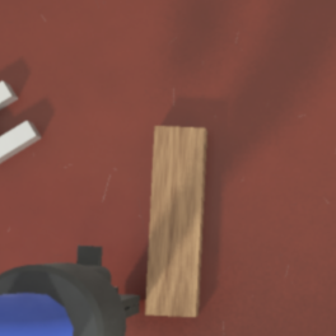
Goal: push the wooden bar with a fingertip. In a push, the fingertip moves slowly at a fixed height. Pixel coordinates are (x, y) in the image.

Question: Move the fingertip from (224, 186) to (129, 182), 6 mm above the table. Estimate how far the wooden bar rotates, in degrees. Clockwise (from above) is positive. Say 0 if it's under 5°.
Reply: -46

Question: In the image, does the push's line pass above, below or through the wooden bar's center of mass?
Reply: Above it

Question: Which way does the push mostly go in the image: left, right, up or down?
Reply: left
